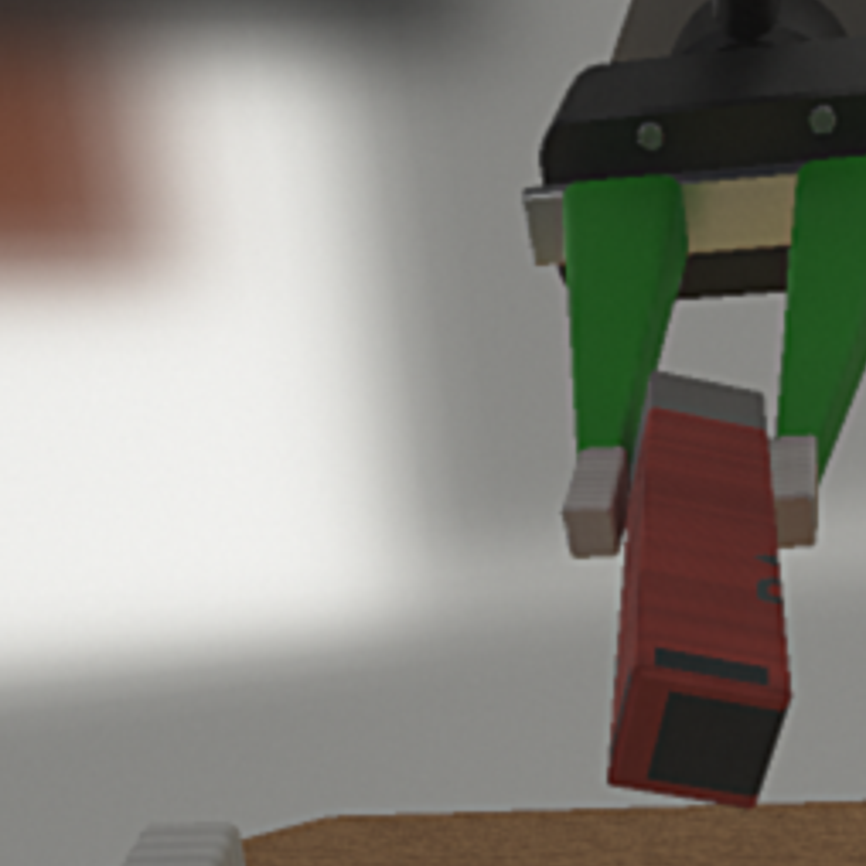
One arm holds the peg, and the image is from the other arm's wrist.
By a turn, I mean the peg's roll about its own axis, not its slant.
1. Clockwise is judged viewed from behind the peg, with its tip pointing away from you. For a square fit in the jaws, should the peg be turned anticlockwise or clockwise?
Clockwise
